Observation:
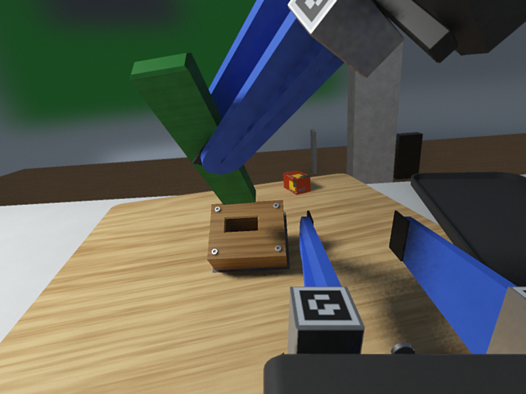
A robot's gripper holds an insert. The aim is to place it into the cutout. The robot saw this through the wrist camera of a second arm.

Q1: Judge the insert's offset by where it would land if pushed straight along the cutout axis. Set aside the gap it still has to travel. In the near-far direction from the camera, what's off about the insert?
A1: It's too far from the camera.
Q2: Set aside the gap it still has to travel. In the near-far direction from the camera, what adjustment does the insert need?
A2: Move it nearer the camera.
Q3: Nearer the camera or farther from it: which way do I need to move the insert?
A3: Nearer the camera.
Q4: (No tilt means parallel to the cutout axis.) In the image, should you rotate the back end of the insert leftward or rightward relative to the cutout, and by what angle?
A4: Rightward, 7°
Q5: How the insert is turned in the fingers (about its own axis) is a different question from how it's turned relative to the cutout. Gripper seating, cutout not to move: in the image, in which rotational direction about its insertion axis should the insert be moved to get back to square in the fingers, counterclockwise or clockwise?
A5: Counterclockwise
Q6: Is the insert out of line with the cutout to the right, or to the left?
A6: right
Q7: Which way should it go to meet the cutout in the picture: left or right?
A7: Left
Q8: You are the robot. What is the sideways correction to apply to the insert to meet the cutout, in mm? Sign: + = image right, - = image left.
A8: -4.9 mm
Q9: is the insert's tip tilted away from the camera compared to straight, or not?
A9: yes
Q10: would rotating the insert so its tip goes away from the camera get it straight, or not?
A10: no
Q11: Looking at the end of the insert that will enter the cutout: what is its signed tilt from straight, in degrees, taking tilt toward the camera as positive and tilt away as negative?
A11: -2°
